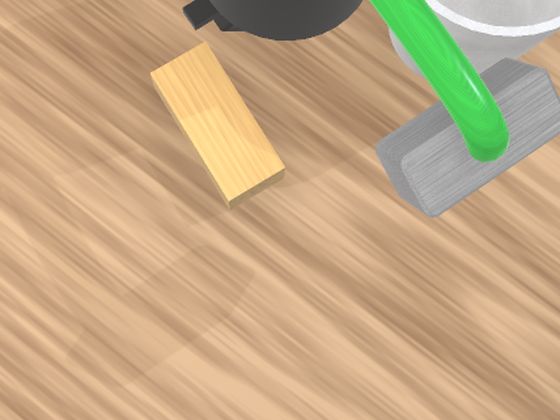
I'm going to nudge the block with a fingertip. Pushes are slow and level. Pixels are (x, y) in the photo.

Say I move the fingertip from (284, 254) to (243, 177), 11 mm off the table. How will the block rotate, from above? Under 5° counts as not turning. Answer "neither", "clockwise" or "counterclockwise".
neither
